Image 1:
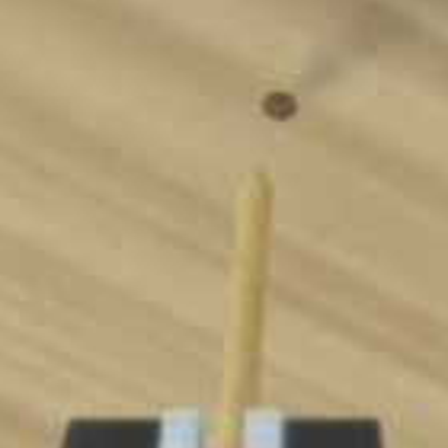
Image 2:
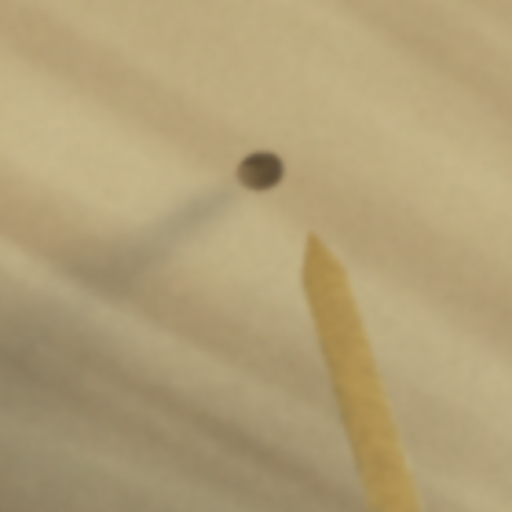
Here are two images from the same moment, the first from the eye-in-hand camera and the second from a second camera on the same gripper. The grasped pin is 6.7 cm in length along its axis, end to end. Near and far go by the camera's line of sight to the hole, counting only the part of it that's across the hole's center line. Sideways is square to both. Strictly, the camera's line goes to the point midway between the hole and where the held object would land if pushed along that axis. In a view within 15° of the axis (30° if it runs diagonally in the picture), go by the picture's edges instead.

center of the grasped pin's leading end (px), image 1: (258, 166)
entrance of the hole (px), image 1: (279, 106)
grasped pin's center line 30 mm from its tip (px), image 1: (241, 385)
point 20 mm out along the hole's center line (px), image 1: (271, 247)
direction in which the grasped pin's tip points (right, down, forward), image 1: [0.01, -0.66, 0.75]
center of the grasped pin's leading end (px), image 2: (310, 233)
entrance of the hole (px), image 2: (260, 171)
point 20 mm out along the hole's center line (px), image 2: (324, 365)
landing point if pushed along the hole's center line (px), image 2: (285, 162)
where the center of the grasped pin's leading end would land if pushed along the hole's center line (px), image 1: (262, 113)
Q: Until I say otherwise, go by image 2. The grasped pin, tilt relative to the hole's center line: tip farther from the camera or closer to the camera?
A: closer
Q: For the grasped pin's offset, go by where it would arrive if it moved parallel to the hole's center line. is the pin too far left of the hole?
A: no
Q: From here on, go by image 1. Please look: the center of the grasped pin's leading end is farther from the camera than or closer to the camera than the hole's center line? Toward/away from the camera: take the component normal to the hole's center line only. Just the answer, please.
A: farther
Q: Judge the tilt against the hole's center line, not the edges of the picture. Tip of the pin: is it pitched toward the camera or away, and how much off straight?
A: Away, 4°
